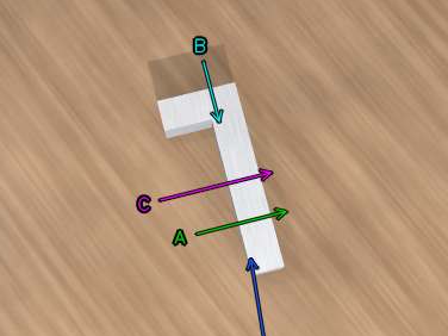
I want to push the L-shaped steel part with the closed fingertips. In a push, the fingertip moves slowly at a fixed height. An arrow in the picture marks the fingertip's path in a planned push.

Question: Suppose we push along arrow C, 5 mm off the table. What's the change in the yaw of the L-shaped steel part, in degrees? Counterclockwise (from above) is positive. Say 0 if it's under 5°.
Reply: 33
